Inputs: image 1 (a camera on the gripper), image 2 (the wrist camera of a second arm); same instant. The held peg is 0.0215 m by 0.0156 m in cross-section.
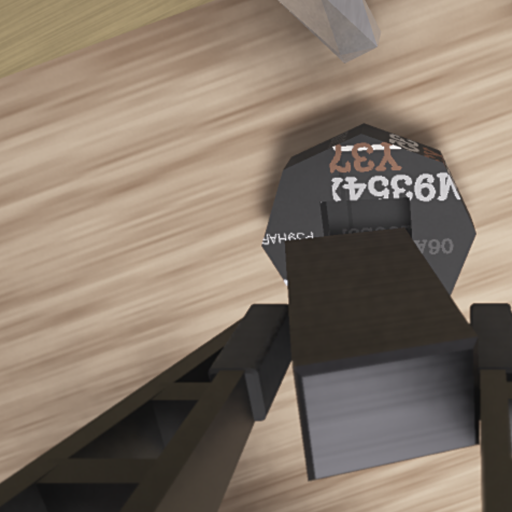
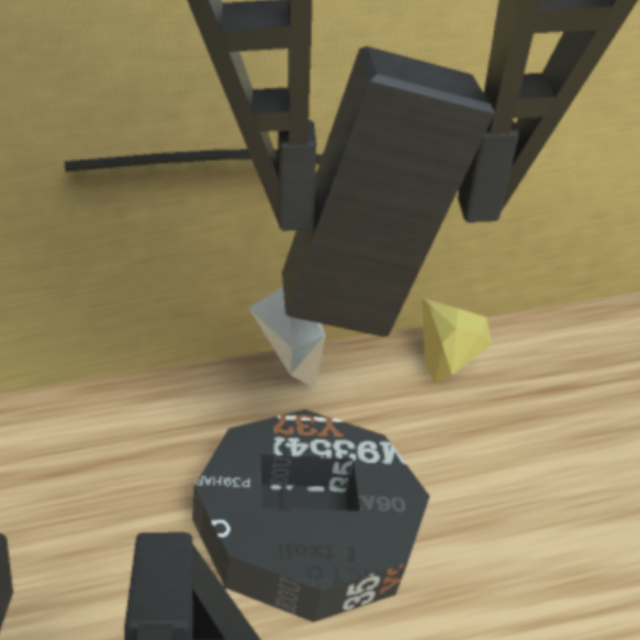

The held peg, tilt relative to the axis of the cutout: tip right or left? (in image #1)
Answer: Left

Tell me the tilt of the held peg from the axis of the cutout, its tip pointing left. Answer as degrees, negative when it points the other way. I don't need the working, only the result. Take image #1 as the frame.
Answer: 10

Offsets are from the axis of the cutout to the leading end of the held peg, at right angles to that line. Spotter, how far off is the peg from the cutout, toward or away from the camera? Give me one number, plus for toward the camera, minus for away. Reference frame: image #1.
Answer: +8.5 mm

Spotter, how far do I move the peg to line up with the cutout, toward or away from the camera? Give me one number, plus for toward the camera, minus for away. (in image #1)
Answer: -8.5 mm

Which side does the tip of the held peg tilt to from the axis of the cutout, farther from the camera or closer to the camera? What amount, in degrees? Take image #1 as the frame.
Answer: Farther, 6 deg

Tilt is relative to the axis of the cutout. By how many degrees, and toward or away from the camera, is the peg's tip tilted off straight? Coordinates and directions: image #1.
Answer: 6 degrees, away from the camera.

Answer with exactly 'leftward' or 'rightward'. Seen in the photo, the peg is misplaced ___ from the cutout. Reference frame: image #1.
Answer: leftward

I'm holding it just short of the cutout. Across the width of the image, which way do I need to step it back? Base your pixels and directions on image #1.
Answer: To the right.

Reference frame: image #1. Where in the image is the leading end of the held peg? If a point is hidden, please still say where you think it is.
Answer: (349, 271)

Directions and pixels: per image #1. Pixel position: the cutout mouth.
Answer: (367, 230)

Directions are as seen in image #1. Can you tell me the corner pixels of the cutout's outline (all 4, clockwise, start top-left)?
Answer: (319, 201), (409, 197), (413, 256), (327, 262)

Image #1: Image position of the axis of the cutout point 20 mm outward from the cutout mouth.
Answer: (363, 262)

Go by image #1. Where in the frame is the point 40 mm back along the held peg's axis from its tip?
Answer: (384, 382)

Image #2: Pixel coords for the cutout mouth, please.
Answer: (309, 481)

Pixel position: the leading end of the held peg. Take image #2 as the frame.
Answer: (332, 307)

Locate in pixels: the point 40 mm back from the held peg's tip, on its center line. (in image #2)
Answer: (410, 116)

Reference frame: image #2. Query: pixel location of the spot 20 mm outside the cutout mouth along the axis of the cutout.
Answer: (321, 421)

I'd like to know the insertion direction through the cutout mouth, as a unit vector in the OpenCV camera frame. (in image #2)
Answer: [-0.04, 0.68, 0.73]

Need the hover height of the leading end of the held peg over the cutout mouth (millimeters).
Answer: 43.9 mm

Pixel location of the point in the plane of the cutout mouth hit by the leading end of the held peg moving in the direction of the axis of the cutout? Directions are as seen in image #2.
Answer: (304, 454)

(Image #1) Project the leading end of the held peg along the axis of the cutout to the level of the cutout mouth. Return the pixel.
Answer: (362, 197)

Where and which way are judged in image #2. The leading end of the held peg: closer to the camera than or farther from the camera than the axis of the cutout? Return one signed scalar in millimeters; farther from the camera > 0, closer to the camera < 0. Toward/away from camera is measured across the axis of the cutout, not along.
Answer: 8.5

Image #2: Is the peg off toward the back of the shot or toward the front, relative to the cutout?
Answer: Toward the back

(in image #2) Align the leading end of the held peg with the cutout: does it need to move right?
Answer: Yes

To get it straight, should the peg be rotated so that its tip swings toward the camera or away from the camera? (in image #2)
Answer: Away from the camera

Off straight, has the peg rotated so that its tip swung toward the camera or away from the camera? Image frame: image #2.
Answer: Toward the camera

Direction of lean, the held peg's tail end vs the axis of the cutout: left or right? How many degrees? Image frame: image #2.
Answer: Right, 10 deg

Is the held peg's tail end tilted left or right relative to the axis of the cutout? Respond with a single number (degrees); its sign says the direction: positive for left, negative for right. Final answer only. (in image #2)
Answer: -10
